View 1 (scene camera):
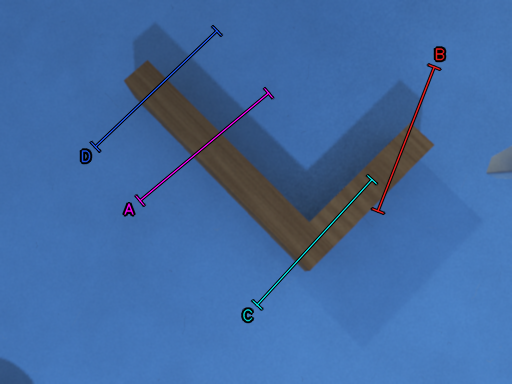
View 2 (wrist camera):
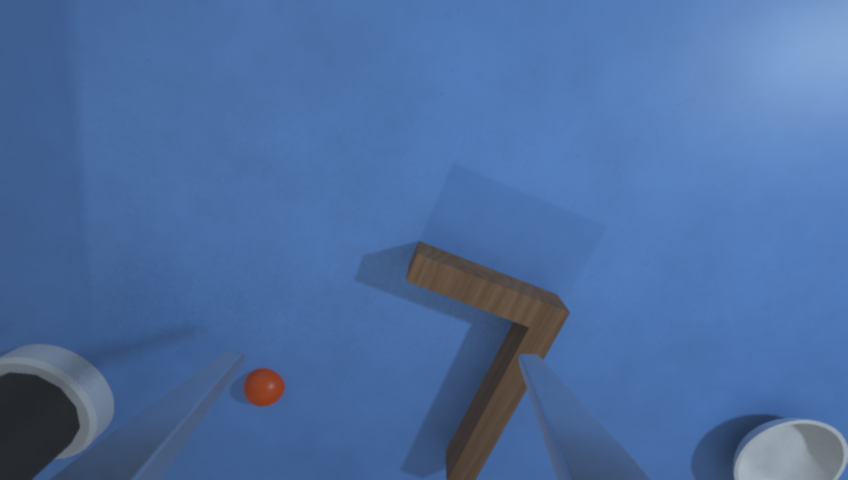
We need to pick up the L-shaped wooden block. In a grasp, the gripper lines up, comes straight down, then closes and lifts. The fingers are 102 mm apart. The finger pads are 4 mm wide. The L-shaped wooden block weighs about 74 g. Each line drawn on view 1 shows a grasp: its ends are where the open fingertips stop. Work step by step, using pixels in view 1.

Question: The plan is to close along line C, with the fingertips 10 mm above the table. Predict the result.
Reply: Open fingertips: (257, 304) and (372, 179)
Way in: a finger hits the L-shaped wooden block at (382, 174).
Answer: A finger hits the L-shaped wooden block on the way in.
